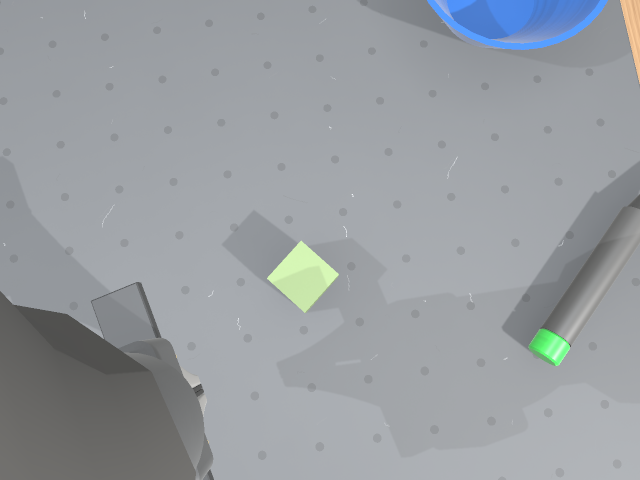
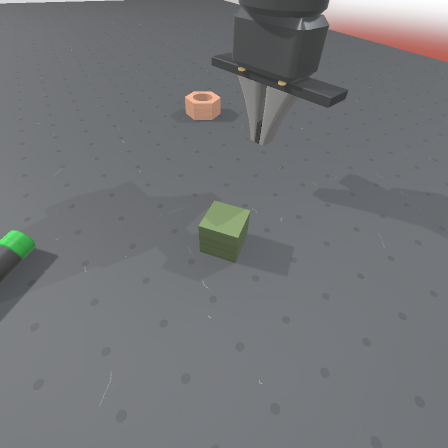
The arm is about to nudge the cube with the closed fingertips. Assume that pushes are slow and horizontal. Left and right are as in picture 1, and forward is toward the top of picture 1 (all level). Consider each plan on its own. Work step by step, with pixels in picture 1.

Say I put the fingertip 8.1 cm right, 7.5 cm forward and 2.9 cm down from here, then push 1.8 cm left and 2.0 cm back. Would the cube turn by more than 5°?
Center of mass: (303, 277)
Path: (357, 242) to (323, 280)
Looking along the push, its line passes 0.9 cm left of the center of mass.
Pushing on the left turns it clockwise.
Answer: Yes

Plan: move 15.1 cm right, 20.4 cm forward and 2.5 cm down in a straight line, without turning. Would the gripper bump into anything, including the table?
Path of the gripper's tip: (189, 393) to (478, 15)
Height above the table: 4.3 cm to 1.8 cm
After 21.2 cm, a finger hits the bowl at (449, 24).
Answer: Yes.

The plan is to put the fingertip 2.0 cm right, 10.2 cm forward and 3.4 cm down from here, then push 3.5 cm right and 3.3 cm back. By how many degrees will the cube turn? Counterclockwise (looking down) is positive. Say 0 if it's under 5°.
Center of mass: (303, 277)
Path: (246, 196) to (308, 255)
Looking along the push, its line passes 1.1 cm left of the center of mass.
Pushing on the left turns it clockwise.
Answer: -40

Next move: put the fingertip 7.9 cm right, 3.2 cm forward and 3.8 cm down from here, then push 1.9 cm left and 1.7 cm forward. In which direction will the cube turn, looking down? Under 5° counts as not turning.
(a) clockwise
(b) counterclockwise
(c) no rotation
Center of mass: (303, 277)
Path: (353, 322) to (317, 290)
The line of the push goes through the center of mass.
That leaves almost no lever to turn it.
Answer: c

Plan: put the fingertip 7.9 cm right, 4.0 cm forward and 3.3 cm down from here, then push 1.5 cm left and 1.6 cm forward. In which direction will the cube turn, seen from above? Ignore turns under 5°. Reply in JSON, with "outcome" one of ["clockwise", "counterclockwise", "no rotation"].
Center of mass: (303, 277)
Path: (352, 307) to (324, 277)
Looking along the push, its line passes 0.8 cm right of the center of mass.
Pushing on the right turns it counterclockwise.
Answer: {"outcome": "counterclockwise"}
